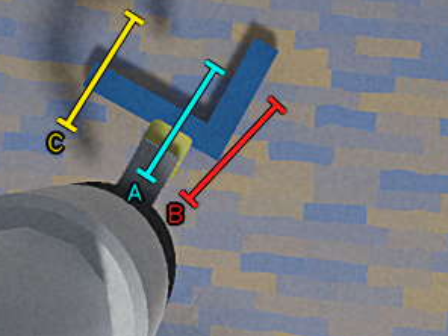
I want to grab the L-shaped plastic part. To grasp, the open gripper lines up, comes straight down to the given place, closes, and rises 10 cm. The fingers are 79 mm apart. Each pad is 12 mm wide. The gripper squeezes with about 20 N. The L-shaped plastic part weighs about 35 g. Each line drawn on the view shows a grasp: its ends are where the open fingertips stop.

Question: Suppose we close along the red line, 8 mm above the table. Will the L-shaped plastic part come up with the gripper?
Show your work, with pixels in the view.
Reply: Open fingertips: (188, 199) and (276, 105)
Way in: clear.
The fingers overlap it by 7 mm from their tips.
They only catch its edge, so the first finger pushes it aside.
Answer: No.
